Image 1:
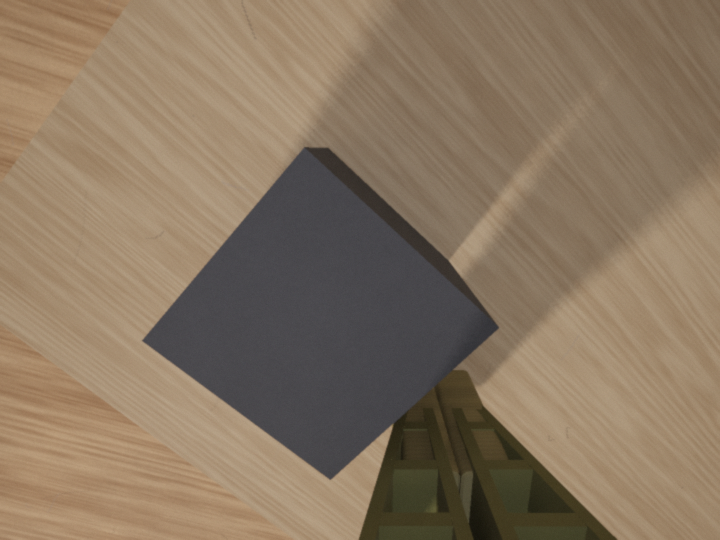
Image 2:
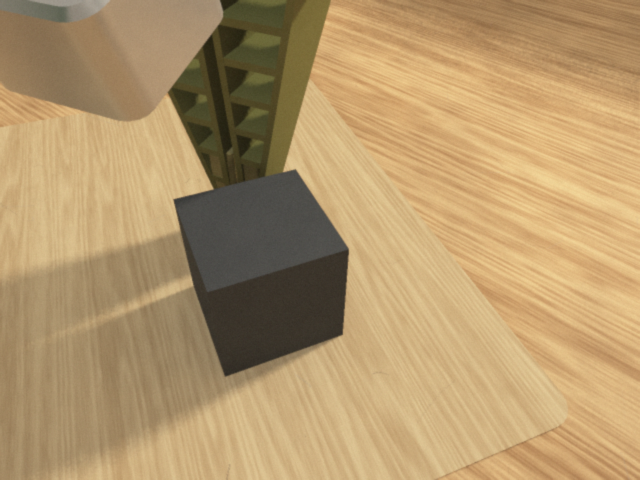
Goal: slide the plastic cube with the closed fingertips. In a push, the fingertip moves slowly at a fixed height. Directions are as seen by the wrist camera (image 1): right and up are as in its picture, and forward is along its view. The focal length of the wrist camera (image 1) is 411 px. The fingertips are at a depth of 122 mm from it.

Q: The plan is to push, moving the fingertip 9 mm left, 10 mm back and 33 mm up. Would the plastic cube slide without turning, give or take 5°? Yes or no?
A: No

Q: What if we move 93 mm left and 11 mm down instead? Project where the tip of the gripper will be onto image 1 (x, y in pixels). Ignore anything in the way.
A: [117, 434]

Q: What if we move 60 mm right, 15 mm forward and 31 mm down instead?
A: [602, 475]
